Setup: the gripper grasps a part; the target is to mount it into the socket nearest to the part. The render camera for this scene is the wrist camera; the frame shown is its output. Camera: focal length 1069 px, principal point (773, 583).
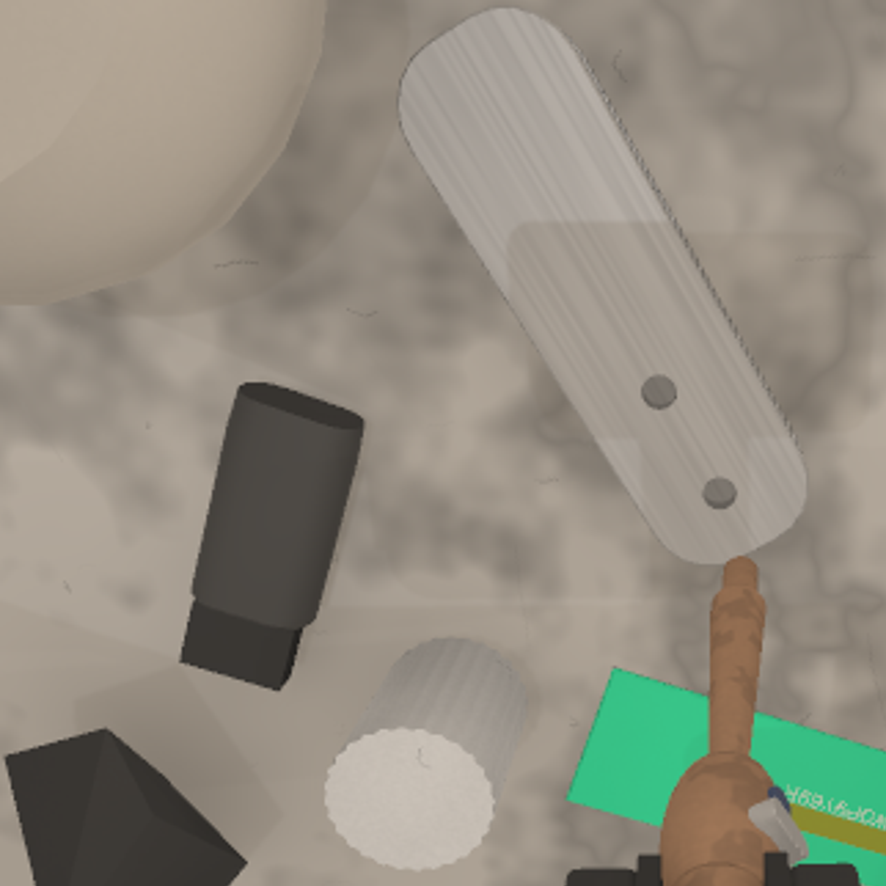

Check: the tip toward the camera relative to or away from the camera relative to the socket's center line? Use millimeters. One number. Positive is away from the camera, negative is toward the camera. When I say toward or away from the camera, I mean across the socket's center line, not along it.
1.1
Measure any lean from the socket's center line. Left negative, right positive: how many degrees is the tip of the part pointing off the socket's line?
4°
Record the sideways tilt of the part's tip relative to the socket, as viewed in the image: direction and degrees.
Right, 4°
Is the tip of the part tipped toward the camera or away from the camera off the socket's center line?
toward
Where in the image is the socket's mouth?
(719, 493)
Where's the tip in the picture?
(740, 571)
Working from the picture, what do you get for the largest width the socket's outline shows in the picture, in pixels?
33 px
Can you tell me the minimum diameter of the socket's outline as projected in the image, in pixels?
32 px
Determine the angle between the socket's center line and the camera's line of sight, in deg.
17°
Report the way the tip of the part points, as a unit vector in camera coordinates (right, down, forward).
[0.00, -0.46, 0.89]
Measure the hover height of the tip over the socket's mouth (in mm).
29.7 mm
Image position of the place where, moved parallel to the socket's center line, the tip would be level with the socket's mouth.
(735, 500)
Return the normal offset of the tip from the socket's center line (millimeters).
2.5 mm
